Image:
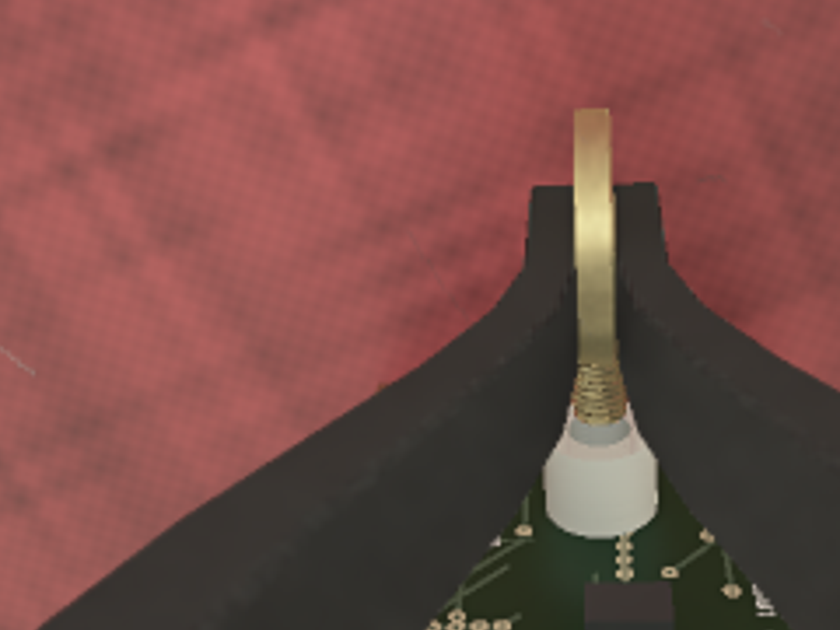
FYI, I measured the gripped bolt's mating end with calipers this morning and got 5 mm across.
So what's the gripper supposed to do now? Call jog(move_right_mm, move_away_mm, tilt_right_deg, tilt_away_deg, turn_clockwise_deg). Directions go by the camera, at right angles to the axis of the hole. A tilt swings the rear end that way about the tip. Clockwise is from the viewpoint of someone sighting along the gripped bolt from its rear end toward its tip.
jog(-0.1, 0.0, 0, 0, 0)
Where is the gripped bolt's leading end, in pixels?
(600, 412)
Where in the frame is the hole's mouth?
(599, 428)
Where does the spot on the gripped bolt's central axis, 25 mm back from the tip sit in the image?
(592, 151)
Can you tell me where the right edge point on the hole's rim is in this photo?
(630, 428)
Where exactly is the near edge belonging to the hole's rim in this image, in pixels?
(599, 446)
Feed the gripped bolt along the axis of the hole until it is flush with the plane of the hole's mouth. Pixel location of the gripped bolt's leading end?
(600, 429)
